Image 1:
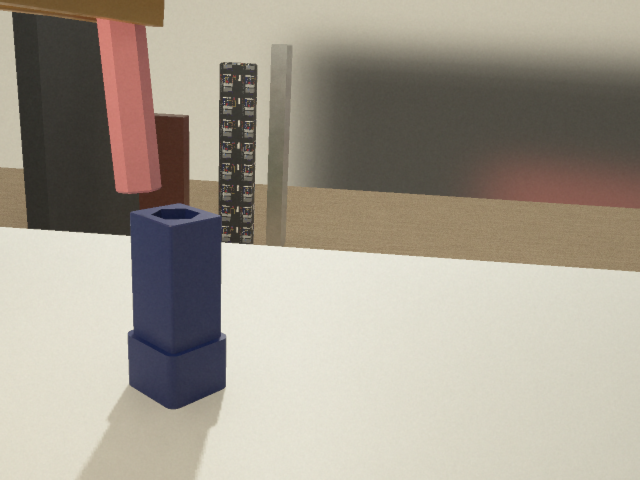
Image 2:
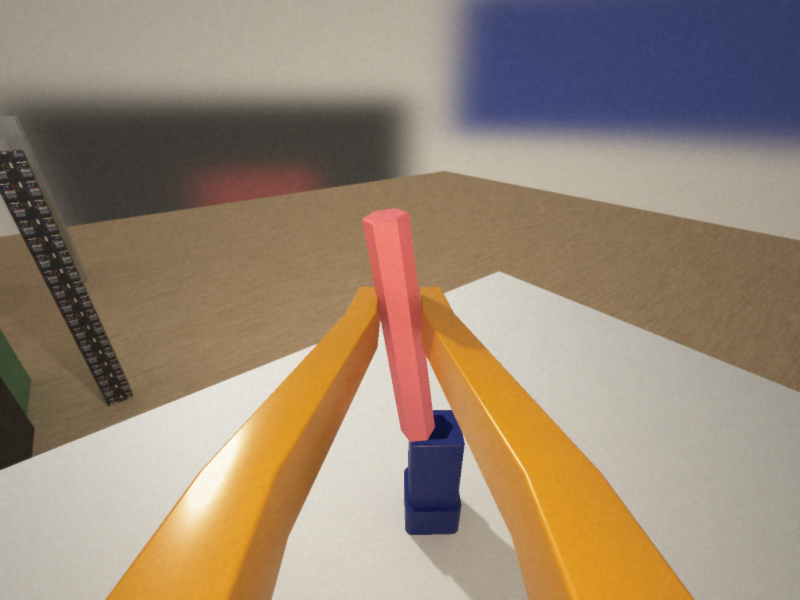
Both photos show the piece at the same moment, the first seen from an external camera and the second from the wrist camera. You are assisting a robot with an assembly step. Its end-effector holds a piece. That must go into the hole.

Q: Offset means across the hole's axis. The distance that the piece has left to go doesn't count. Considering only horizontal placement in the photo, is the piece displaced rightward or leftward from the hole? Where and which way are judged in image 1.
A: It's displaced leftward.
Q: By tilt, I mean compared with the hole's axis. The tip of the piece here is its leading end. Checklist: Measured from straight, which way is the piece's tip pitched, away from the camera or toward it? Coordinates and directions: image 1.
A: The tip is pitched 6° toward the camera.
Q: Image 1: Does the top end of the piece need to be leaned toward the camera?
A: Yes
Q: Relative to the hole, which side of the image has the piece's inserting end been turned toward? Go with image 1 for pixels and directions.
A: Right
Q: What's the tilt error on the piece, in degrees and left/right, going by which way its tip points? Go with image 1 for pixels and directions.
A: 5° right
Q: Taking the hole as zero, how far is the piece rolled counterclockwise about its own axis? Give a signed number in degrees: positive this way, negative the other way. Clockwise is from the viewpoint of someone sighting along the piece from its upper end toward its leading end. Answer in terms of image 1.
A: -2
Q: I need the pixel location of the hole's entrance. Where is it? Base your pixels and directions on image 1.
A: (175, 213)
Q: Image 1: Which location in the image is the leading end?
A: (139, 191)
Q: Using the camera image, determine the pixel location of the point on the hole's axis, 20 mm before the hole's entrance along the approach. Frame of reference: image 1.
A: (175, 153)
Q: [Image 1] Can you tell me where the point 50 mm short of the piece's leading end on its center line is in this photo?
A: (122, 32)
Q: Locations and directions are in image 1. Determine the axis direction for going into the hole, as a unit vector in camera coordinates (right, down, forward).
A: [-0.05, 0.96, 0.28]
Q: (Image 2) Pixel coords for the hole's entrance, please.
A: (435, 426)
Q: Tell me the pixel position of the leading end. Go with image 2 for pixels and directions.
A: (417, 429)
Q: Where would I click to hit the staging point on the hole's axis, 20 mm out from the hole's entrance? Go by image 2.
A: (437, 393)
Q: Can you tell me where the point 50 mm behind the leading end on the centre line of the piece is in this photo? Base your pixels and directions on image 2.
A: (403, 333)
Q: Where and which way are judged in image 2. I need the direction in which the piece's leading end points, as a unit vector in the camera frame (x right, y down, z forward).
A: [0.13, 0.87, 0.48]
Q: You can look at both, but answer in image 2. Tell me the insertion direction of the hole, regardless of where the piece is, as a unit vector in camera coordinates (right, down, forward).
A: [0.00, 0.88, 0.48]
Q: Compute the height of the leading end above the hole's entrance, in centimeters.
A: 0.7 cm
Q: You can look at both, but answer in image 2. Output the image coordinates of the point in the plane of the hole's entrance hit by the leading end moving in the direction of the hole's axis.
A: (417, 441)
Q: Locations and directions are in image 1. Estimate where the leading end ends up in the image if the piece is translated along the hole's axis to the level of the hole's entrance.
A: (139, 212)
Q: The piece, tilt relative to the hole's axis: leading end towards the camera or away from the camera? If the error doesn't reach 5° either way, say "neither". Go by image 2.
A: neither
